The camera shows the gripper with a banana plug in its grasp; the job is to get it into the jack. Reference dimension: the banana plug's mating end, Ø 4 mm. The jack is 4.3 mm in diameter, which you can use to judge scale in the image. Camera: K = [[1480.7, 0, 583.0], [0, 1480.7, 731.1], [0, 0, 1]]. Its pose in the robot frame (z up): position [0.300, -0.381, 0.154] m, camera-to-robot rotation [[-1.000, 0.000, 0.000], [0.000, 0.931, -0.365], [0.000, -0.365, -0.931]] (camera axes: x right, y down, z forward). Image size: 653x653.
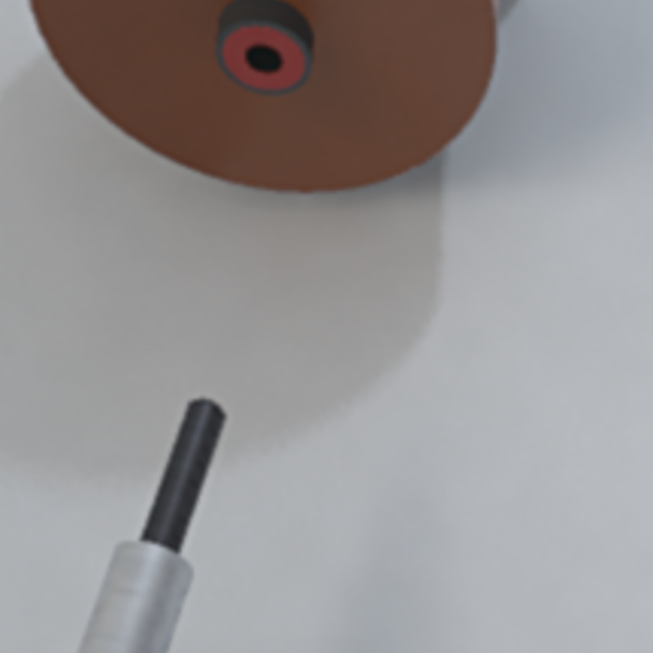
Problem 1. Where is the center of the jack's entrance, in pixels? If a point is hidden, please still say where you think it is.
[263, 58]
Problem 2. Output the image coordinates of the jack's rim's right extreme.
[283, 62]
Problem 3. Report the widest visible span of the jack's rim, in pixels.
40 px
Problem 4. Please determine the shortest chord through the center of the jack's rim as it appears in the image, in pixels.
29 px
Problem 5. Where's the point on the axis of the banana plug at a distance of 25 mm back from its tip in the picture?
[132, 625]
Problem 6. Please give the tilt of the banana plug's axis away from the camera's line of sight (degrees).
61°
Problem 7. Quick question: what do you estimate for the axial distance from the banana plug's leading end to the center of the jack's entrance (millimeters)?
45.3 mm
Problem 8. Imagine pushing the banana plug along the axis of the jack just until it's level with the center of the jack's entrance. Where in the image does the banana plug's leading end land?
[246, 61]
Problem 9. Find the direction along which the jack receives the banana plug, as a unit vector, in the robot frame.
[0.00, -1.00, 0.00]
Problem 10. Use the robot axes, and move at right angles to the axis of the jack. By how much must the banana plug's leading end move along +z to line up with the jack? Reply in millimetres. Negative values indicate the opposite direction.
0.4
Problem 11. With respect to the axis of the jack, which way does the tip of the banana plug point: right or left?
right
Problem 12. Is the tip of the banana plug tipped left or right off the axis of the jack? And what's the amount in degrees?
right, 11°
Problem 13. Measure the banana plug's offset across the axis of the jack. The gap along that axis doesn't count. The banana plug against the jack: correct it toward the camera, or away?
toward the camera
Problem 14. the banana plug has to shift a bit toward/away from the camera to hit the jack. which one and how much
toward, 1.0 mm
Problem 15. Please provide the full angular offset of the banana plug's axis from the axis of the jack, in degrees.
11°
